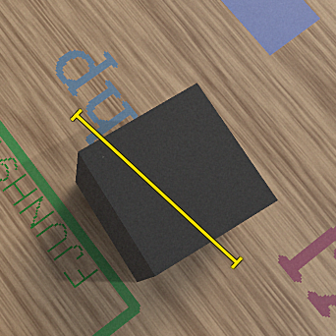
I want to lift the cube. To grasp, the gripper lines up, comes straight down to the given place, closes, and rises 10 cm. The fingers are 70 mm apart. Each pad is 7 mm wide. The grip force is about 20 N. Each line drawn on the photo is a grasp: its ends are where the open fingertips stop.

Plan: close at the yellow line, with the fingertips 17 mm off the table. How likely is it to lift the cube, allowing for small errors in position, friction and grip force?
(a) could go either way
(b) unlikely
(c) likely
c
